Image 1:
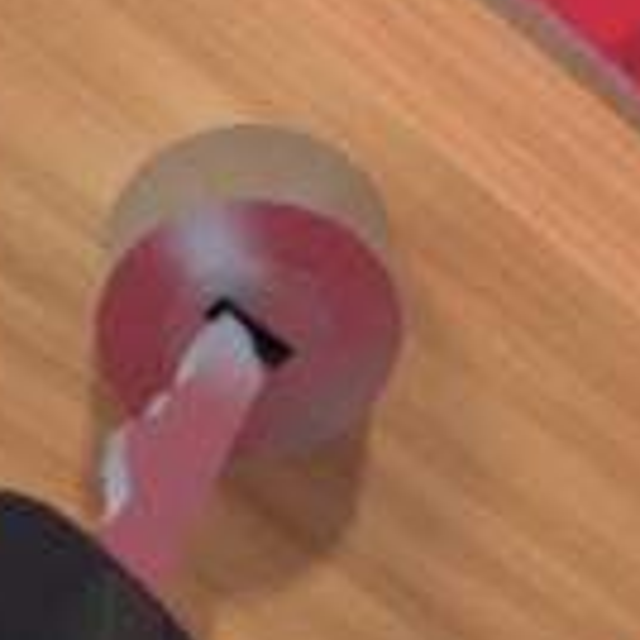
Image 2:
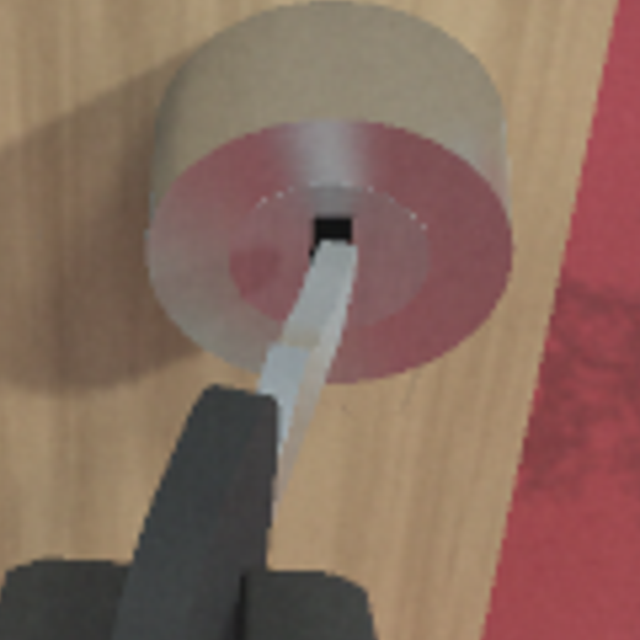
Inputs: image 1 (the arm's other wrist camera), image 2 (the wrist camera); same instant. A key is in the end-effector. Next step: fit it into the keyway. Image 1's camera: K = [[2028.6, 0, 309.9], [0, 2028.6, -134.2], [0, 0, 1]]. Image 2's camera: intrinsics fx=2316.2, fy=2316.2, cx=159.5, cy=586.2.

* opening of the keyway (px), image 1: (249, 332)
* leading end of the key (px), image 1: (227, 329)
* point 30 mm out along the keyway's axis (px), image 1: (251, 587)
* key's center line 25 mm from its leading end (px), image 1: (122, 537)
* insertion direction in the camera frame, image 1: [-0.03, -0.38, 0.93]
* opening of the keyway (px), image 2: (329, 259)
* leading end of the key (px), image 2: (338, 258)
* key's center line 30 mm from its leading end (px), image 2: (238, 521)
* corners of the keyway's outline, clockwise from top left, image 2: (313, 214), (353, 216), (343, 303), (305, 301)
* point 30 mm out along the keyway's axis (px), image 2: (327, 598)
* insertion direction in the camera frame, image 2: [0.05, -0.79, 0.61]
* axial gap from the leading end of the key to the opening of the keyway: 2.7 mm
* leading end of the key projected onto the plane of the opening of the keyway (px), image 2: (338, 230)
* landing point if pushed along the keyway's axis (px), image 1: (227, 310)
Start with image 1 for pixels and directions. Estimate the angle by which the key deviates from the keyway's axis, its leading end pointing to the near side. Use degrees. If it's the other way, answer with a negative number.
1.4
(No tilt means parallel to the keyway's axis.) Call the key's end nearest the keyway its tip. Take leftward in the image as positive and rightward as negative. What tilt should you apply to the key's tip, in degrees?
16.9°
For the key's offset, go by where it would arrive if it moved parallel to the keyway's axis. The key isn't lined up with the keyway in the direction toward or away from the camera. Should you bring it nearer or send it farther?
Farther
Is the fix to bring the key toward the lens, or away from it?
Away from the lens, 2.2 mm.
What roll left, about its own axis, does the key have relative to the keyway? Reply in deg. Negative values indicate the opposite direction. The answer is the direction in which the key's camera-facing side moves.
-0.3
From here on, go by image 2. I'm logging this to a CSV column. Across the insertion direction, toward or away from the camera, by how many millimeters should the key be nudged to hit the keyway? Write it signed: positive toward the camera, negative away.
-2.8
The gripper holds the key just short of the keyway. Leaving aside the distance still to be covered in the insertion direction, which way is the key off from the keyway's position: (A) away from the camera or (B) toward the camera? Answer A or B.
B
